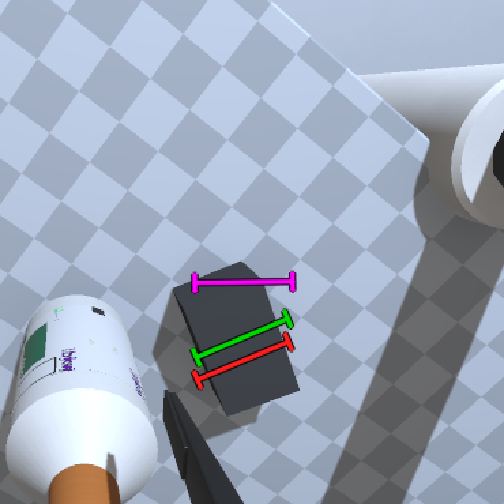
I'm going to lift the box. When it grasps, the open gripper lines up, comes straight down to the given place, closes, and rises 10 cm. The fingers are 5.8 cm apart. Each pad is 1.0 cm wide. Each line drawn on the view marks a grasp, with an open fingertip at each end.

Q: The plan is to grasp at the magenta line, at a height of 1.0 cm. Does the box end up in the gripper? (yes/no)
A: no
